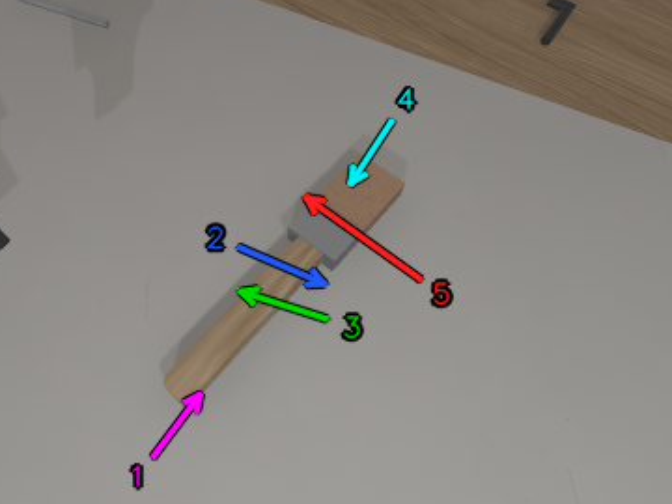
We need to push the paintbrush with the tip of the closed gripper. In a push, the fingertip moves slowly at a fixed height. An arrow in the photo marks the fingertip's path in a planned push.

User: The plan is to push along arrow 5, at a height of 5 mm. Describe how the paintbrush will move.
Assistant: It slides, and turns counterclockwise by about 30° (seen from above).

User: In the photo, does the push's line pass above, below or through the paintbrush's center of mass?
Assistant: Above it

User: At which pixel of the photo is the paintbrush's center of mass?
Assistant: [302, 258]

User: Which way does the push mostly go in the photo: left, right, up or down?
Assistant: left

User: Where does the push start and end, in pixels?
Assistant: From [420, 279] to [306, 197]
